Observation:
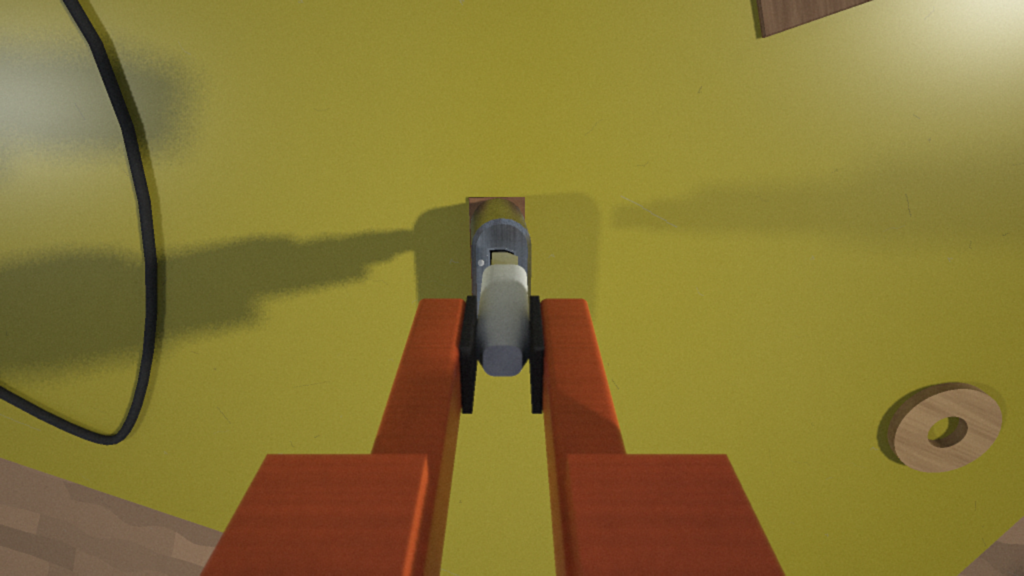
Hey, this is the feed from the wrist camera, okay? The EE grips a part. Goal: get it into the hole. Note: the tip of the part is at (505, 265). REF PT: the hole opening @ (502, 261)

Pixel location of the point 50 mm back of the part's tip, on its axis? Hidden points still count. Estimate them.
(502, 358)
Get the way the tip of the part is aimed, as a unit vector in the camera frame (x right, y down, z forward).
[0.00, -0.43, 0.90]
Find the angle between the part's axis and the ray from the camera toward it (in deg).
23°
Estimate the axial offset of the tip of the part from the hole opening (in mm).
13 mm
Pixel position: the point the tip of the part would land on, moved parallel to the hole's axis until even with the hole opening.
(502, 249)
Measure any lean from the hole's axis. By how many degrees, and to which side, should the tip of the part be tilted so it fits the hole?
5° to the left
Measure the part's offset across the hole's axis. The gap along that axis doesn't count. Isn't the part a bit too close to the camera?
Yes
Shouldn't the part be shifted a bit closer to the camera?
No
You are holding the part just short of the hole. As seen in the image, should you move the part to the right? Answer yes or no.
No
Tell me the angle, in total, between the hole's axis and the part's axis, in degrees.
5°
